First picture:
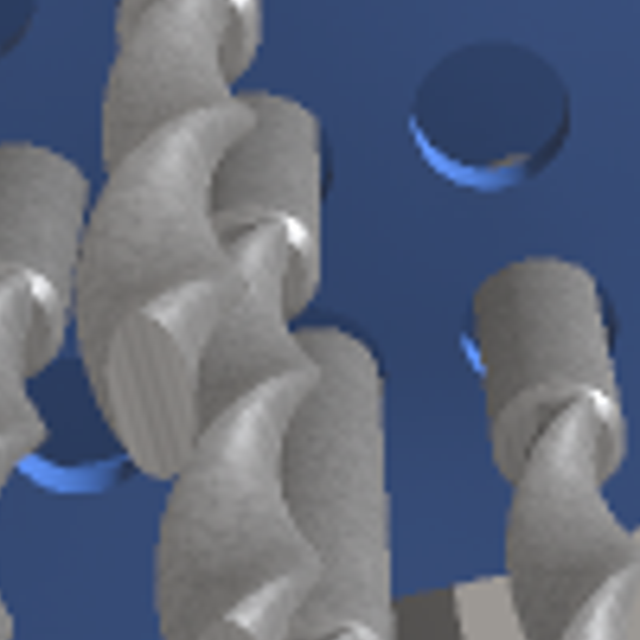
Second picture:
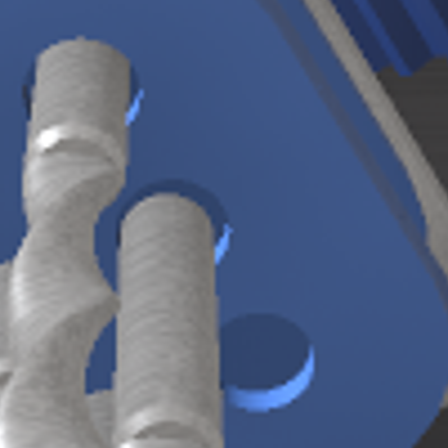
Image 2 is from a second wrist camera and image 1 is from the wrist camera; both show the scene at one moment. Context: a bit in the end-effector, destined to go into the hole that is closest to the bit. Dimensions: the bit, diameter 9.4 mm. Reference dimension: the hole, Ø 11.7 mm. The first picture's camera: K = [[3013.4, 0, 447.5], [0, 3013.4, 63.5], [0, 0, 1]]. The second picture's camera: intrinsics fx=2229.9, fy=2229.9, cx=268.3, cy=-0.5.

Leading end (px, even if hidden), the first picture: (316, 378)
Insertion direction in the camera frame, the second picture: [-0.04, -0.36, 0.93]
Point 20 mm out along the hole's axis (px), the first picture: (309, 509)
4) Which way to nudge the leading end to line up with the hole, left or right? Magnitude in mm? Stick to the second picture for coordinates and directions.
0.6 mm right
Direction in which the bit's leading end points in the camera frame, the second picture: [-0.05, -0.36, 0.93]
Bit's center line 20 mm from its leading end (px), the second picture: (167, 329)
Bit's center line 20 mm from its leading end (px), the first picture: (318, 511)
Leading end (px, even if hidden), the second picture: (166, 231)
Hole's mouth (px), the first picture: (309, 377)
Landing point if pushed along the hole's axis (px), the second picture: (166, 227)
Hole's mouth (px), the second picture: (172, 231)
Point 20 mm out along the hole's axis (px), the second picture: (173, 328)
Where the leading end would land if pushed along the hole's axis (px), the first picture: (316, 372)
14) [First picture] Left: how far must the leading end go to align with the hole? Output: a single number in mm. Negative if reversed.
0.6
